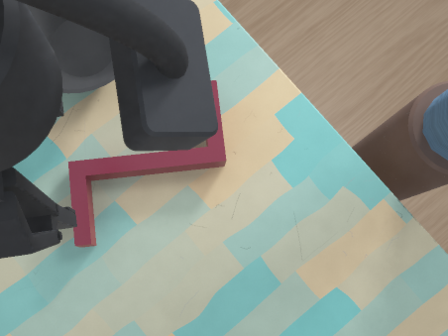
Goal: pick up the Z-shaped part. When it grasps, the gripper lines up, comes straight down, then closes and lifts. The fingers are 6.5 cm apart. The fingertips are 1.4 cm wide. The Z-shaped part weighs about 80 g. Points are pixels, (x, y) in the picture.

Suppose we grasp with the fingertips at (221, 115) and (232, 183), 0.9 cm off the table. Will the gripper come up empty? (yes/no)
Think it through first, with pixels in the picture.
Way in: a finger hits the Z-shaped part at (220, 110).
Answer: yes
